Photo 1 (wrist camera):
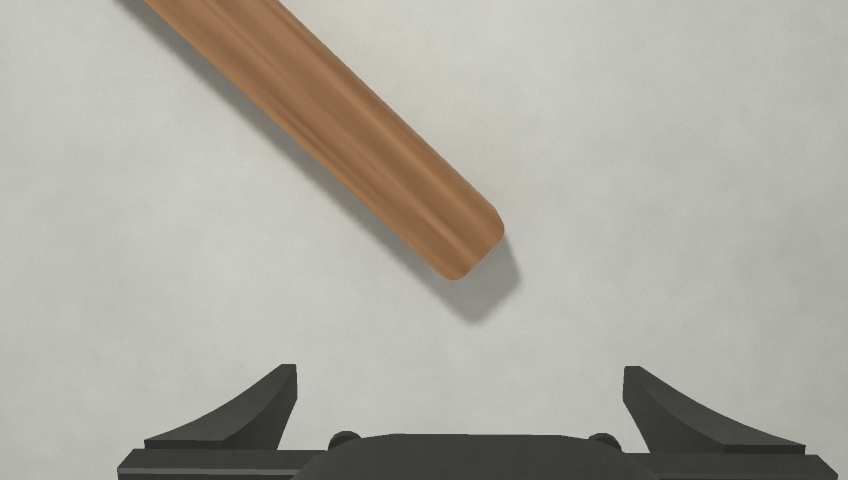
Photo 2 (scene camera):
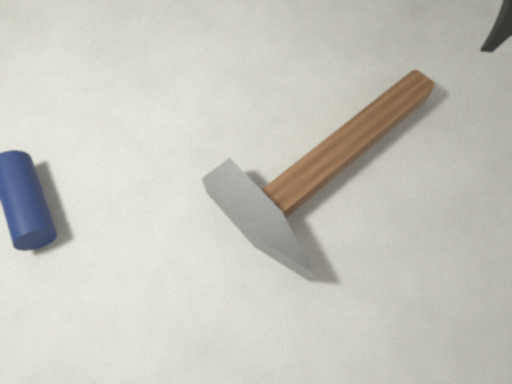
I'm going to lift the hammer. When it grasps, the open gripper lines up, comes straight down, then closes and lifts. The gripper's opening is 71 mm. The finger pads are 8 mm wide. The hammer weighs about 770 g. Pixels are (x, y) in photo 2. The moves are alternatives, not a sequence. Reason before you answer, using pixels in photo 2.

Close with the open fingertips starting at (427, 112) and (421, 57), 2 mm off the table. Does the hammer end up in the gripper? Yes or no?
Way in: clear.
The fingers overlap it by 21 mm from their tips.
They only catch its edge, so the first finger pushes it aside.
Answer: No

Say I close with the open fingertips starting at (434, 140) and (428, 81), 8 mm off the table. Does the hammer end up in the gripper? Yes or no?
Way in: clear.
The fingers overlap it by 15 mm from their tips.
They only catch its edge, so the first finger pushes it aside.
Answer: No
